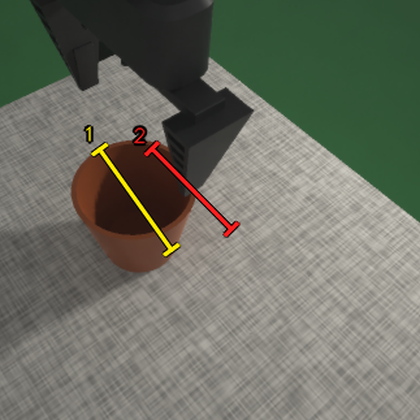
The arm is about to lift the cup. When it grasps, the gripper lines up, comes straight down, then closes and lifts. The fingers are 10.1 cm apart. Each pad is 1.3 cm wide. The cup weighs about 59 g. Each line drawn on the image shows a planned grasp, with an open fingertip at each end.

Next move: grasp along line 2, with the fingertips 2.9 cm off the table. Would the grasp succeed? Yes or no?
No
